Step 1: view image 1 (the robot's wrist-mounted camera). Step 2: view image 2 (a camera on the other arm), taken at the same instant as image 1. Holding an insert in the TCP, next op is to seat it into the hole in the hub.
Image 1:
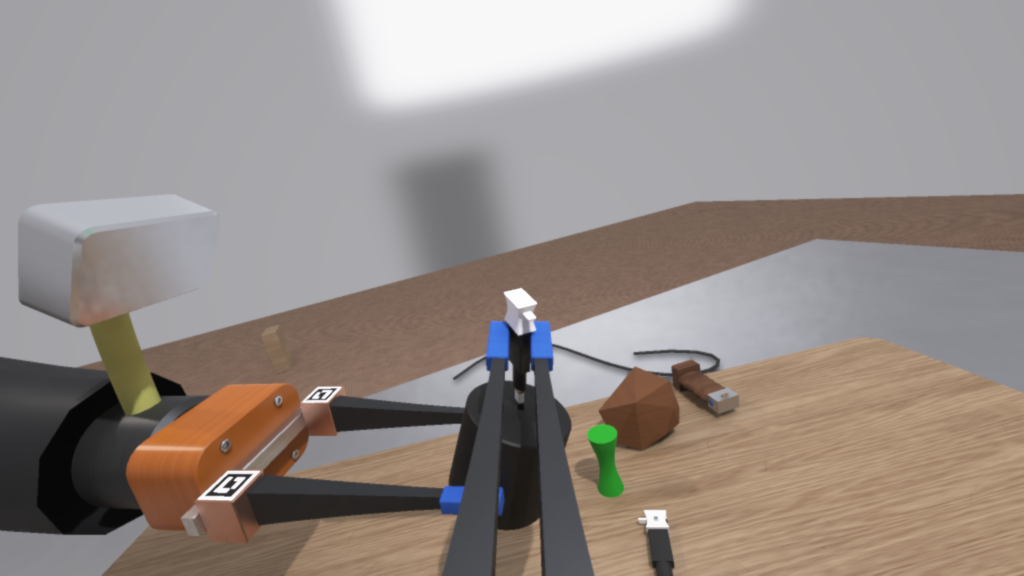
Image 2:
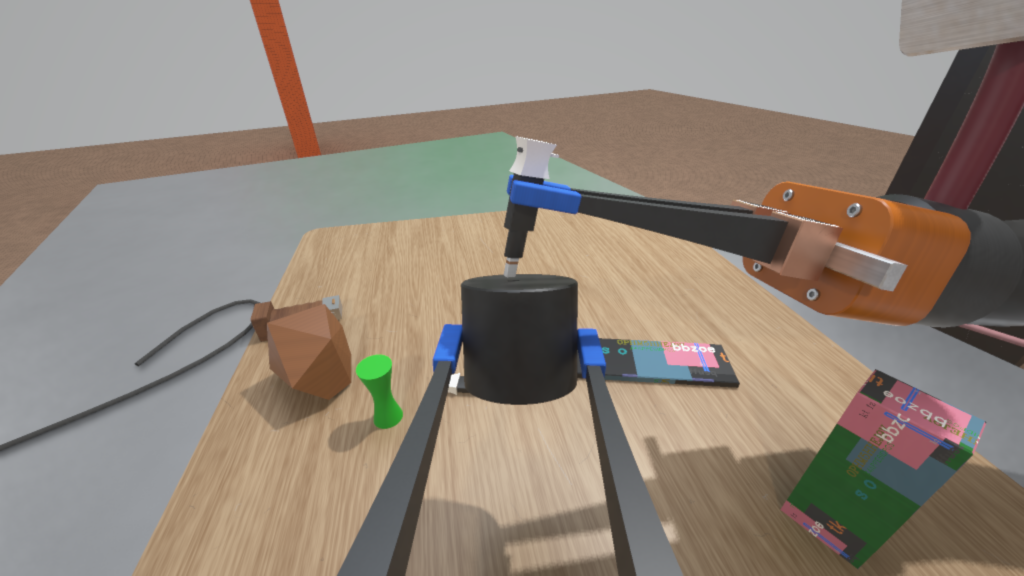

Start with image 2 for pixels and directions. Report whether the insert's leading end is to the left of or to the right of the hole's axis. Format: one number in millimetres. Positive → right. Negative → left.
-2

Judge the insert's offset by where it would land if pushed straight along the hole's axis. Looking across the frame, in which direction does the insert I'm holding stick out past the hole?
To the left.

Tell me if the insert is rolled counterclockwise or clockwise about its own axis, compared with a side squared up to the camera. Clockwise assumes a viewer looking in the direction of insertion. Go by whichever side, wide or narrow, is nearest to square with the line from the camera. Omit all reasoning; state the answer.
Counterclockwise

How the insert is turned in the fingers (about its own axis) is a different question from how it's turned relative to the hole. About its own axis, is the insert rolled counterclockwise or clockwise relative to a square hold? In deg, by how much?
Counterclockwise, 27°

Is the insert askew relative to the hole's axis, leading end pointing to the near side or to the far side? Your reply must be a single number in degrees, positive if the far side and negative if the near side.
+12

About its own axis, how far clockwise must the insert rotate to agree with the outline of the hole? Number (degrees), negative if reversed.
+27

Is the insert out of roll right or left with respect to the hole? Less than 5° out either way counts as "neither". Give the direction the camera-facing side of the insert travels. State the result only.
Right

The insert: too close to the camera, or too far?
Too close

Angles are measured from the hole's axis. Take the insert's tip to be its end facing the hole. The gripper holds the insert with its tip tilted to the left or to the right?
The tip is tilted to the left.

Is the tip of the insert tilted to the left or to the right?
The tip is tilted to the left.
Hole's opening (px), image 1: (521, 406)
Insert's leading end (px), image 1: (519, 399)
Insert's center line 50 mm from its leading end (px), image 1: (519, 302)
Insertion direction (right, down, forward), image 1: [-0.23, 0.93, 0.29]
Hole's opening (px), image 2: (513, 280)
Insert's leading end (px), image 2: (509, 275)
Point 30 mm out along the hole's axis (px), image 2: (512, 205)
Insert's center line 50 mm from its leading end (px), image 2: (535, 146)
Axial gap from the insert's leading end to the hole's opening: 2 mm
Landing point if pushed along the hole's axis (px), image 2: (509, 281)
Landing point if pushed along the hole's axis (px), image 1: (518, 403)
